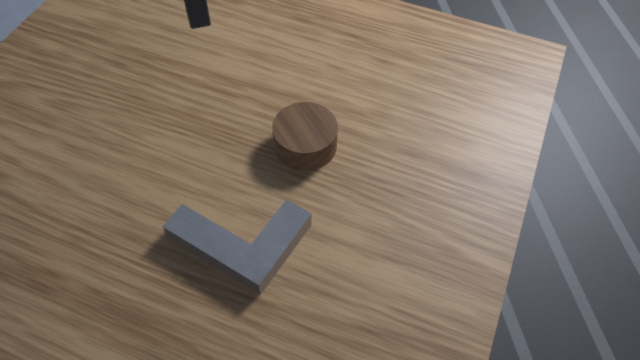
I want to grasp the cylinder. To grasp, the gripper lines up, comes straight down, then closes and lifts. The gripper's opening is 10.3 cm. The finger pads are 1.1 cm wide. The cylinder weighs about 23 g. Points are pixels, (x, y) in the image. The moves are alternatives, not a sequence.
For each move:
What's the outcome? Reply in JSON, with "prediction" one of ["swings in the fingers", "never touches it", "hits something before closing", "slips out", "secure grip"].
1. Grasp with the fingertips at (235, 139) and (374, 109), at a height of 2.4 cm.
{"prediction": "never touches it"}
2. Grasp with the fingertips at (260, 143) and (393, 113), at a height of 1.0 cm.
{"prediction": "secure grip"}
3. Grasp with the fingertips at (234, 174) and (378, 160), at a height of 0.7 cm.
{"prediction": "slips out"}
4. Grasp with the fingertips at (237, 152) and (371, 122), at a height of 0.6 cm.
{"prediction": "secure grip"}
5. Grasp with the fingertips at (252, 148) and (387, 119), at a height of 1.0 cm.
{"prediction": "secure grip"}
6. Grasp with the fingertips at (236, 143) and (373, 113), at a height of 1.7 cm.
{"prediction": "secure grip"}
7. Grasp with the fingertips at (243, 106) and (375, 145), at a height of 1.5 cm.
{"prediction": "secure grip"}
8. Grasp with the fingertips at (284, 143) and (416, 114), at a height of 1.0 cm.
{"prediction": "hits something before closing"}
